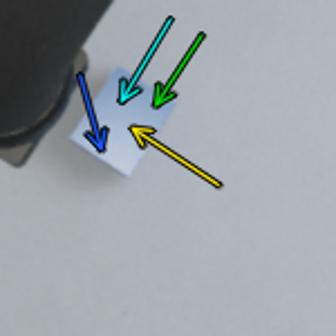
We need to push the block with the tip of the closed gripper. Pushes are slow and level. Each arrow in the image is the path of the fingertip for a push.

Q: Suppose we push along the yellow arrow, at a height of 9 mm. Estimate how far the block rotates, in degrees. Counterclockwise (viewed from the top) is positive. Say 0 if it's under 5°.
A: 0
